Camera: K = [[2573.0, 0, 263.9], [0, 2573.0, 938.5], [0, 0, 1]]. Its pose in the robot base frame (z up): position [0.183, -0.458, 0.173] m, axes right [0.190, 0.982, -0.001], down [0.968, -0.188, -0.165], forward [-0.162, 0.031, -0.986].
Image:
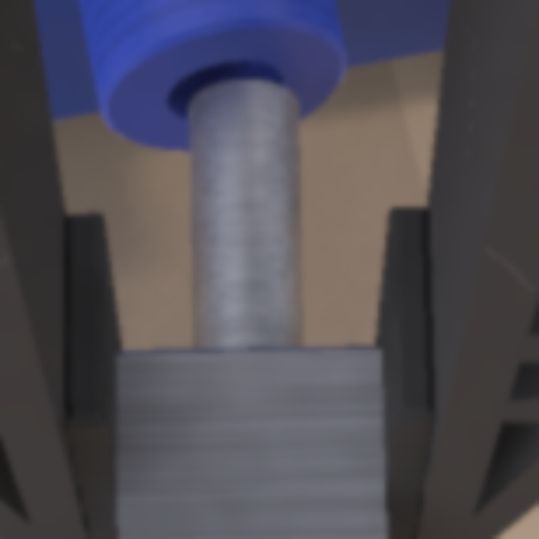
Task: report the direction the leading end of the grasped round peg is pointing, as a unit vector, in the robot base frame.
[-0.99, 0.17, -0.01]
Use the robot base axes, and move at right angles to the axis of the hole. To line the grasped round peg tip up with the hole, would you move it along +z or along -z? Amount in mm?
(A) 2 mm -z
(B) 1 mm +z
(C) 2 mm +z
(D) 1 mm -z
B
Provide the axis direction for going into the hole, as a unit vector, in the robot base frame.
[-1.00, 0.00, 0.00]
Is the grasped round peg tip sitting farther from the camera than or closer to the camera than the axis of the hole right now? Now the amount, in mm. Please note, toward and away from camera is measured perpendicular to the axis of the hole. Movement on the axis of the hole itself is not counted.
Farther, 1 mm
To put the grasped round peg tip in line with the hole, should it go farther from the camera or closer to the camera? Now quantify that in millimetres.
Closer, 1 mm
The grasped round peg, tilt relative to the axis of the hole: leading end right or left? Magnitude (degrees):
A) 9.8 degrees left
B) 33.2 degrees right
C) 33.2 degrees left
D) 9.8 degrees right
D
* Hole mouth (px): (225, 91)
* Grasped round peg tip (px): (244, 107)
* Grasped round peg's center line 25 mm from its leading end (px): (251, 497)
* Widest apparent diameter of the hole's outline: 119 px
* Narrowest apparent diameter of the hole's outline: 57 px
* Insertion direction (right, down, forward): [-0.19, -0.97, 0.16]
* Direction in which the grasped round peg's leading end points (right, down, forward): [-0.02, -0.99, 0.17]
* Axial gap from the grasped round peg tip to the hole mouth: 1 mm
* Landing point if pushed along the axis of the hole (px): (242, 96)
